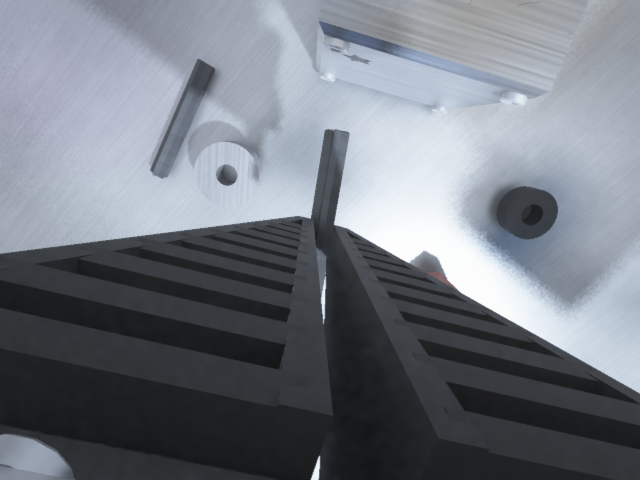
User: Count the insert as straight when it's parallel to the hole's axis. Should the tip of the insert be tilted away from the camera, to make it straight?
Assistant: No

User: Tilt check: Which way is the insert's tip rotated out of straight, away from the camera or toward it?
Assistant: The tip is rotated 8° away from the camera.

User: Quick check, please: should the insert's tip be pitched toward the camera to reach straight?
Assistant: Yes

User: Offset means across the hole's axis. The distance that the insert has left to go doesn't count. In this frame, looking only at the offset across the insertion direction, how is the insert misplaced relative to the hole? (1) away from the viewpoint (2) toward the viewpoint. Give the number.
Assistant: 2

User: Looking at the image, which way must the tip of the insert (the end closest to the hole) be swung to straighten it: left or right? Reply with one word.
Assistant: right

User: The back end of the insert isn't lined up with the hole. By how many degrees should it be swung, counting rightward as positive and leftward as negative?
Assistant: -6°

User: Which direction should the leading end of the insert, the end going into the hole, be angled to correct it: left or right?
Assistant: right
